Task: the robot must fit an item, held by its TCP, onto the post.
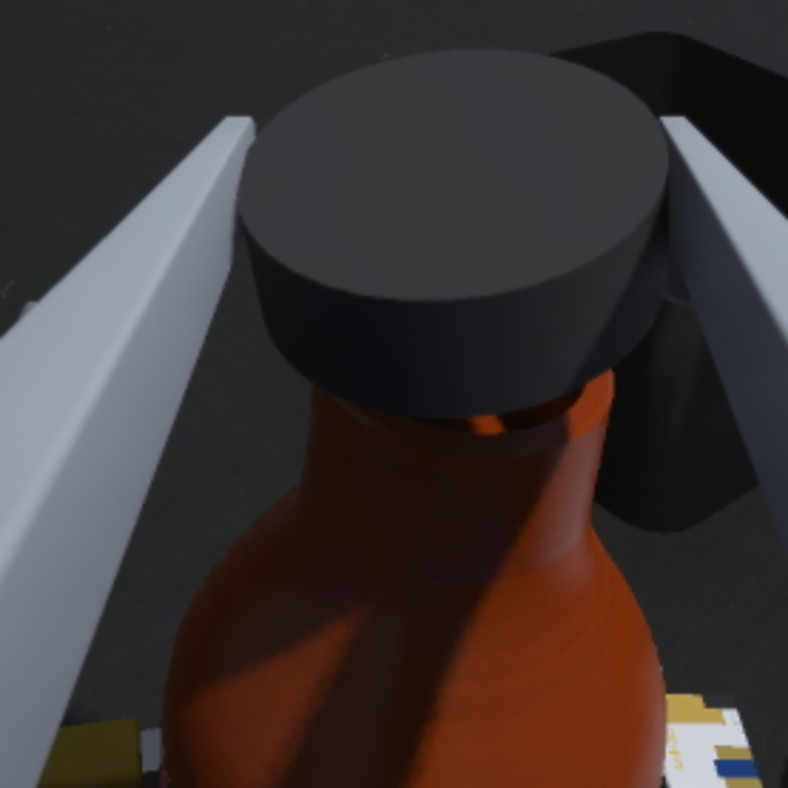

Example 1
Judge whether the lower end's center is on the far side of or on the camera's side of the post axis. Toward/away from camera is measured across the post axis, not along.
camera's side
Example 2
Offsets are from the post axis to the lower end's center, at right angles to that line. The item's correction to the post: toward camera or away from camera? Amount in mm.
Away from camera, 7 mm.
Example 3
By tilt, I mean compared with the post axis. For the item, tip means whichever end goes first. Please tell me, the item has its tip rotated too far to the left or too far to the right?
Too far to the right.
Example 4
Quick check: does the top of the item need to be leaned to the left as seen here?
No.
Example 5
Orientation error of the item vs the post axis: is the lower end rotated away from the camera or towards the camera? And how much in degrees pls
10° away
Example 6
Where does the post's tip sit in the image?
(465, 354)
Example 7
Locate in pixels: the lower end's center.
(462, 270)
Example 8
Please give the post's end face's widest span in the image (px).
290
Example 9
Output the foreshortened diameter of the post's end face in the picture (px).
165
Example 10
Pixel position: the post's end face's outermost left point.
(322, 334)
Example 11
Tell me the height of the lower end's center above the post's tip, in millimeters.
14
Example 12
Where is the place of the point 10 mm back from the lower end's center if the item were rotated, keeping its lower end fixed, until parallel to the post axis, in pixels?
(476, 173)
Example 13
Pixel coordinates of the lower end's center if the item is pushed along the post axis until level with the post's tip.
(446, 393)
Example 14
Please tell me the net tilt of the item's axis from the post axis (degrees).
15
